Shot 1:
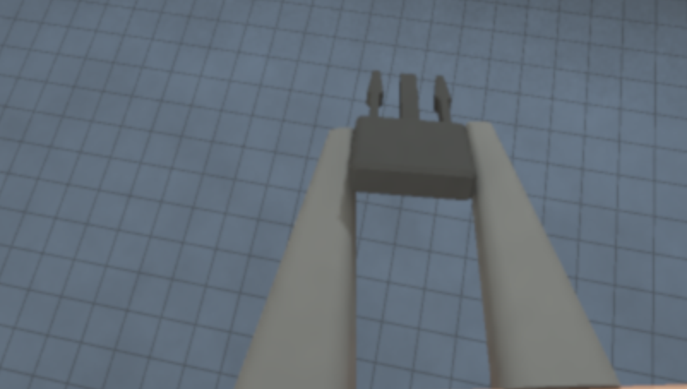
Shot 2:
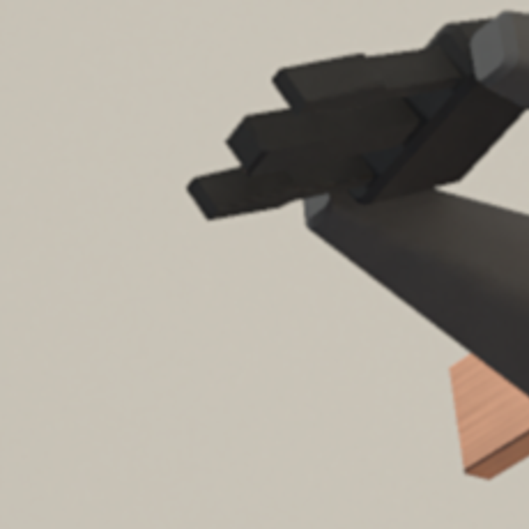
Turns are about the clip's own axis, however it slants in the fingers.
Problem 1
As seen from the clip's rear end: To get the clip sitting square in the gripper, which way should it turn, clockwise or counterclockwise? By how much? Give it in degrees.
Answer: Counterclockwise, 9 degrees
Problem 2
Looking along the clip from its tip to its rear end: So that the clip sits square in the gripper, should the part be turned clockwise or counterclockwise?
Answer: Clockwise
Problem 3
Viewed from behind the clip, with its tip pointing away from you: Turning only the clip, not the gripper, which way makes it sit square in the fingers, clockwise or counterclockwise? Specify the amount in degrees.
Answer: Counterclockwise, 9 degrees
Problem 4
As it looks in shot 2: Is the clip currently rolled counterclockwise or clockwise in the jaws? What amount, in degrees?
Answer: Counterclockwise, 9 degrees
